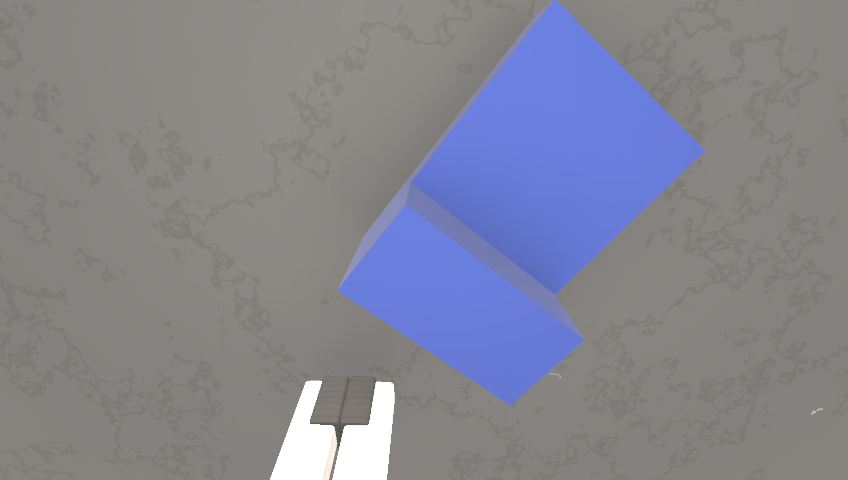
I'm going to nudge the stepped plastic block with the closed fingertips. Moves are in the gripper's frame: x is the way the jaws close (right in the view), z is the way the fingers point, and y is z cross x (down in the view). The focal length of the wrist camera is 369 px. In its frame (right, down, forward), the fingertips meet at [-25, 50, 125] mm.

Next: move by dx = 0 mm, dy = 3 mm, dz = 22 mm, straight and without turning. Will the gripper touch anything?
Yes.

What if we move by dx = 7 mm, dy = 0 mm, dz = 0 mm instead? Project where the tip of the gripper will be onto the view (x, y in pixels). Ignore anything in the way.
[370, 389]

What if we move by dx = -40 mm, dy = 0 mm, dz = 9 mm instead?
[243, 367]

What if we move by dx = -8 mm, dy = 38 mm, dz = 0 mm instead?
[338, 456]

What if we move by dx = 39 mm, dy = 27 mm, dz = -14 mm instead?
[464, 478]
